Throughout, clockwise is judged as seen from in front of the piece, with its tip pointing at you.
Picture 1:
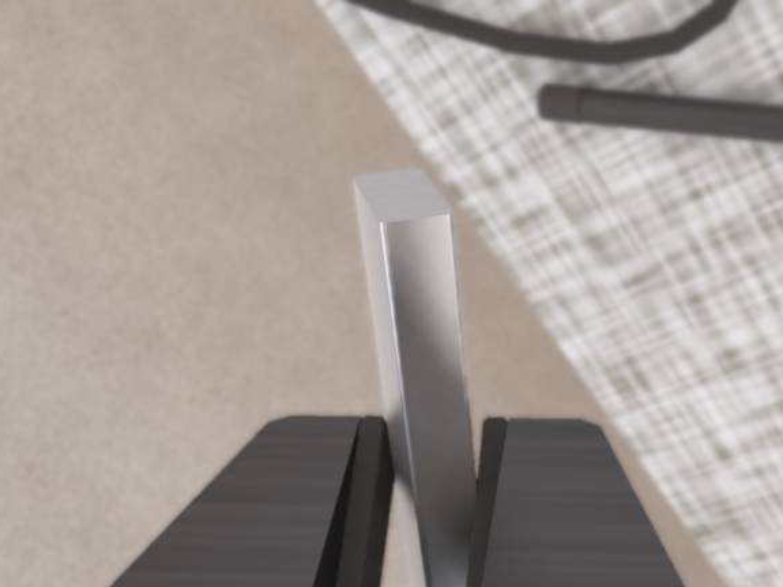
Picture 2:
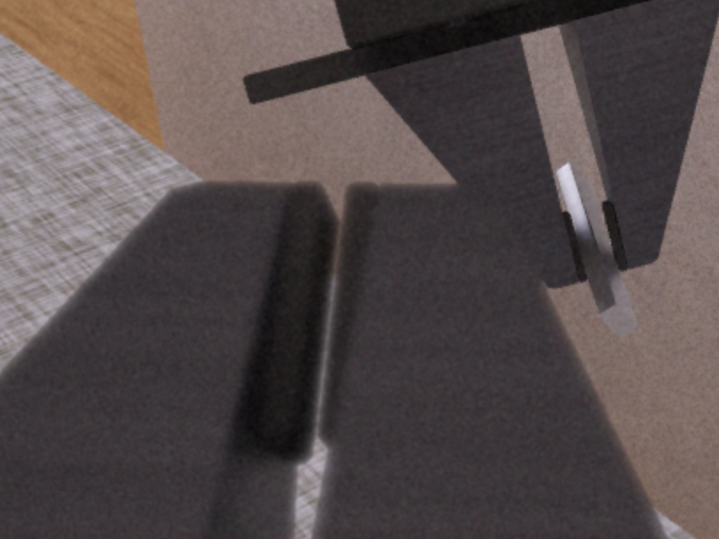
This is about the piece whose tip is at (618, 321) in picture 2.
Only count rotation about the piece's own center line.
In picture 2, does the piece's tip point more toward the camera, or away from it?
toward
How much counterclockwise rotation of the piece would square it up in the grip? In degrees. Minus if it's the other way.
-25.3
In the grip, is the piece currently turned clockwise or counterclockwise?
counterclockwise
